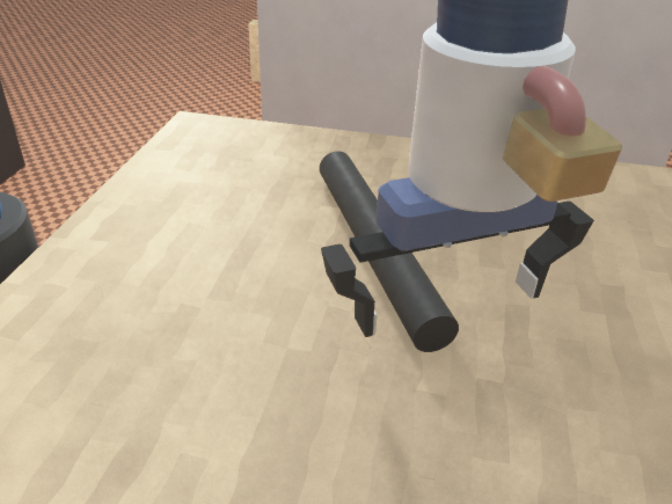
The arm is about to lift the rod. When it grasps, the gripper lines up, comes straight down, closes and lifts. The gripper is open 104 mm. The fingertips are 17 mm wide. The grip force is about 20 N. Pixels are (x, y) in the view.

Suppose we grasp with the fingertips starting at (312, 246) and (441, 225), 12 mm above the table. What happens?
It's held firmly, and lifts cleanly.
